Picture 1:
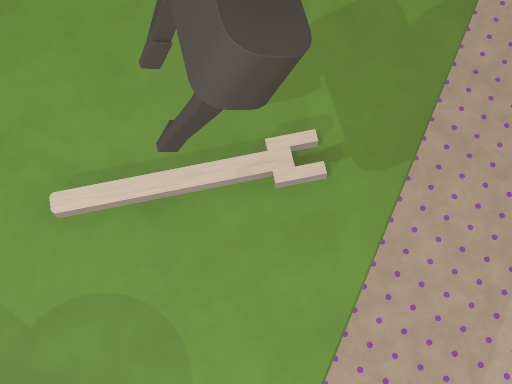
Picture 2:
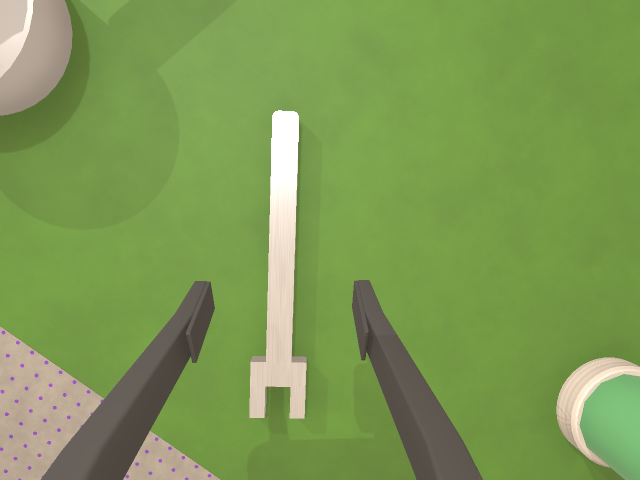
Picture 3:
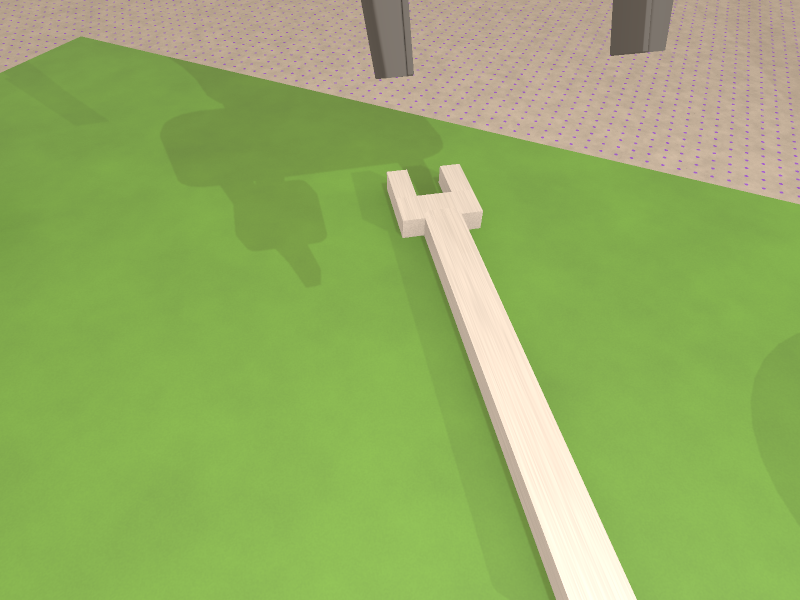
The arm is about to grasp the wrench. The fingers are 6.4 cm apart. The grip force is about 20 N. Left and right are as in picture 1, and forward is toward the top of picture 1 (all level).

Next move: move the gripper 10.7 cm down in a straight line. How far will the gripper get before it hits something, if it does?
All the way
